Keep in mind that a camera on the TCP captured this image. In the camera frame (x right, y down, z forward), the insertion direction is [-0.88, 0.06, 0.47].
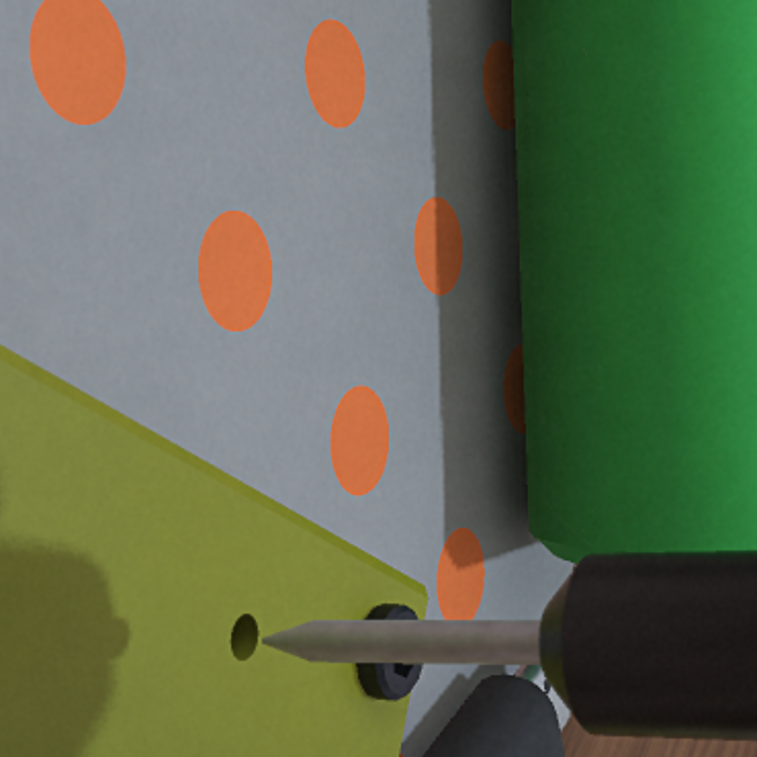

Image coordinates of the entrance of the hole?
(244, 637)
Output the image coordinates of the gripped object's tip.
(263, 640)
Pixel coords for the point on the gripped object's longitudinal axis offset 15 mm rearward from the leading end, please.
(552, 642)
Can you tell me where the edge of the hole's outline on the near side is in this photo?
(230, 636)
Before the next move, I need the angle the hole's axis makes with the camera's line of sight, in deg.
54
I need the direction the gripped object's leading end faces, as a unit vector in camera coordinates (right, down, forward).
[-0.90, 0.12, 0.43]
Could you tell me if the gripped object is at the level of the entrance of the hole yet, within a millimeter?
no
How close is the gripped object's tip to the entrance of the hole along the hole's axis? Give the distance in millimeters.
6.5 mm
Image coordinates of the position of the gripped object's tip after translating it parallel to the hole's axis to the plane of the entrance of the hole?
(155, 630)
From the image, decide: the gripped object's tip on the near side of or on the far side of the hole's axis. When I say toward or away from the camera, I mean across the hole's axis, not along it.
near side
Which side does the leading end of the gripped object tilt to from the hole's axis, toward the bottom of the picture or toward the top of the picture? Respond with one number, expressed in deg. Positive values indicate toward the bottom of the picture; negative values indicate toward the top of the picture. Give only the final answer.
+4
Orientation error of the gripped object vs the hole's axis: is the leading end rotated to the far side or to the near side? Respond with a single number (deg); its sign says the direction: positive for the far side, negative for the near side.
-1
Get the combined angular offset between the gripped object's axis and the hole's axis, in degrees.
4
